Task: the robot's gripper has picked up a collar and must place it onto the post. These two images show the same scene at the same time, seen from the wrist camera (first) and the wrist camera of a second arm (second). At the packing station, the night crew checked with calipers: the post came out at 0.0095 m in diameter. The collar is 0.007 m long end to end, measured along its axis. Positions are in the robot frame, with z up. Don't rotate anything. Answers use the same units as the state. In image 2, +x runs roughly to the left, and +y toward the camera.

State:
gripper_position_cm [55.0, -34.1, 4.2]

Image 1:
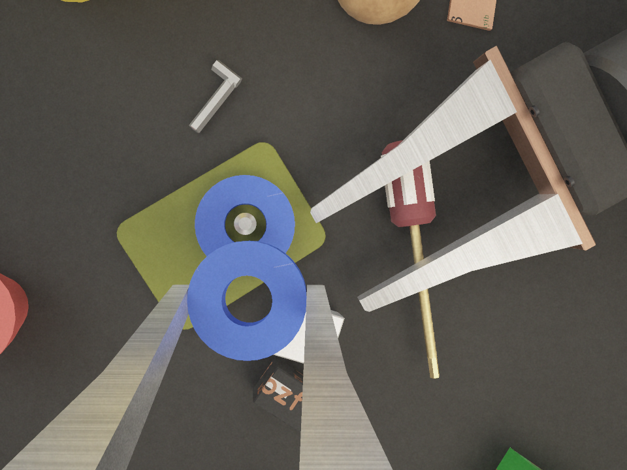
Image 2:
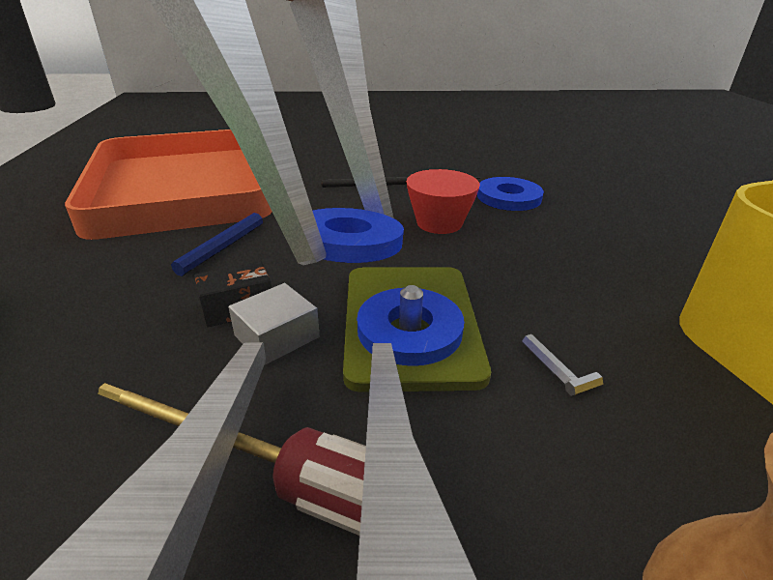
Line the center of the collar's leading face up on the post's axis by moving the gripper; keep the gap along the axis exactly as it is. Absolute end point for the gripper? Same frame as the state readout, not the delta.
[52.4, -32.7, 4.2]
